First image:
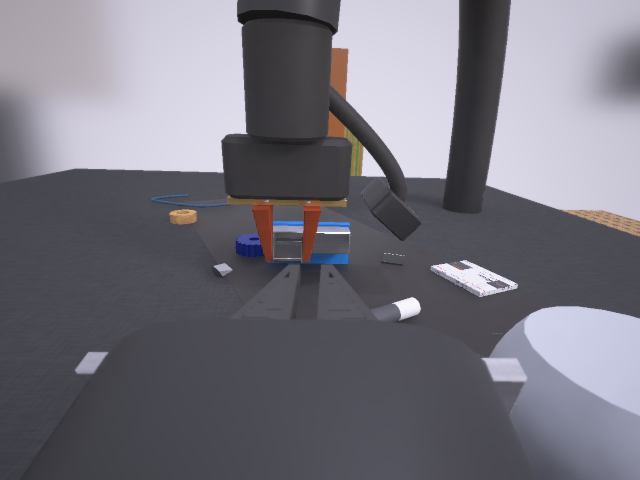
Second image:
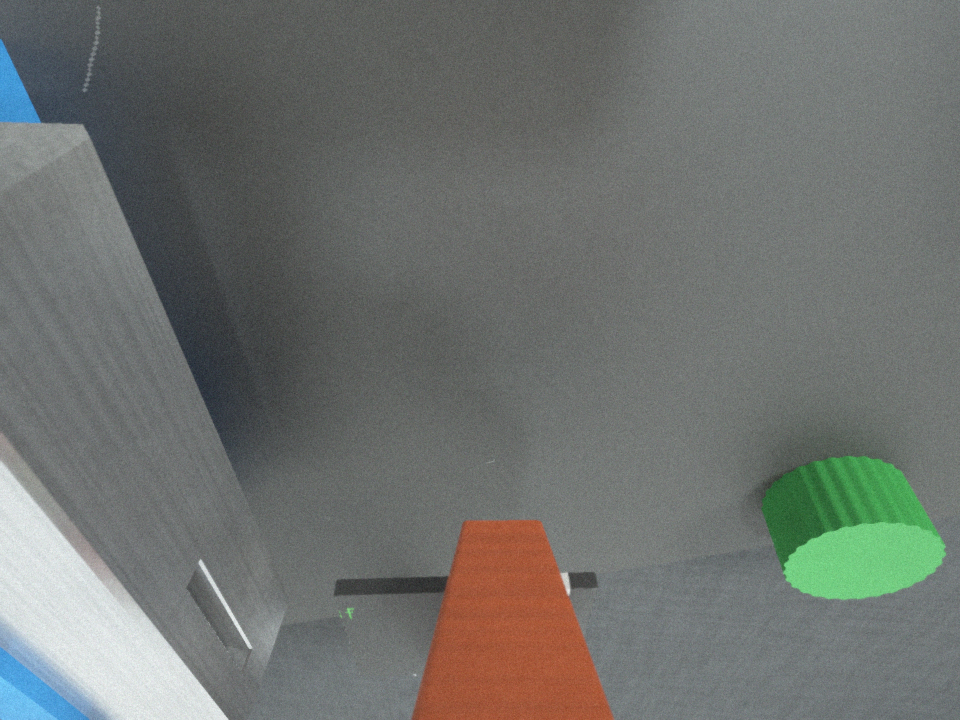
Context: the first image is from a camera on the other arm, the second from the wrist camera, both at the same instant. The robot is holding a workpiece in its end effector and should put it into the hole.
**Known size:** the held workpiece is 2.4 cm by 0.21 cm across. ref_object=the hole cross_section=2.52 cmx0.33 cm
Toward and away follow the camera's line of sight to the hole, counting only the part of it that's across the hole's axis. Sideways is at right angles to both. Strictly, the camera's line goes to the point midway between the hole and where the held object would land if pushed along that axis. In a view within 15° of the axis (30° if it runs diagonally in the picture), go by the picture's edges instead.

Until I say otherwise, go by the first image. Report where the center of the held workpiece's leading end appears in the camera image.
[288, 245]
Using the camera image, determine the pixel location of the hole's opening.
[289, 239]
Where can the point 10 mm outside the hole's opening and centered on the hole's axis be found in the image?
[288, 243]
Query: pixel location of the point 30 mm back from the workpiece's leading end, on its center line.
[287, 260]
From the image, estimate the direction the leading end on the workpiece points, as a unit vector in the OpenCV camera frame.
[-0.04, -0.42, 0.91]
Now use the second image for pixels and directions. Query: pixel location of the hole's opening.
[223, 621]
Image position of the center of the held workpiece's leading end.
[348, 632]
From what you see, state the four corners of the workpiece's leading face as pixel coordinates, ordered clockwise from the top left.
[335, 579], [361, 661], [359, 676], [333, 595]
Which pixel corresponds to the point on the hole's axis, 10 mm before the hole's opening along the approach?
[294, 628]
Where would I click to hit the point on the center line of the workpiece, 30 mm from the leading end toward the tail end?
[570, 625]
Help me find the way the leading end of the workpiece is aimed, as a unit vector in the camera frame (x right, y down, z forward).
[-1.00, 0.02, -0.02]
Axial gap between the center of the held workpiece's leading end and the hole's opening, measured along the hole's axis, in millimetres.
18 mm
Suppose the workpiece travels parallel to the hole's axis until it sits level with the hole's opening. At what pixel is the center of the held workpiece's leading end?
[222, 621]
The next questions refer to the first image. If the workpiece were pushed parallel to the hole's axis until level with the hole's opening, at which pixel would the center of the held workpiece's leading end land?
[289, 239]
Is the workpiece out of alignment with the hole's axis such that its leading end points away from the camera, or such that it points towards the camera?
towards
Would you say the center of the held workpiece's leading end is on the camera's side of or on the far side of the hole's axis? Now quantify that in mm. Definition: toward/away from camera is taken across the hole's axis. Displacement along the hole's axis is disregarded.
0 mm
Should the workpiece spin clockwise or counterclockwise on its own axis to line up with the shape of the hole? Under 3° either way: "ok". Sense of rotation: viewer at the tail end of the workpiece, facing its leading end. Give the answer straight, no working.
ok
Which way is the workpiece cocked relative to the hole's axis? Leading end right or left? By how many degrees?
left, 0.8°
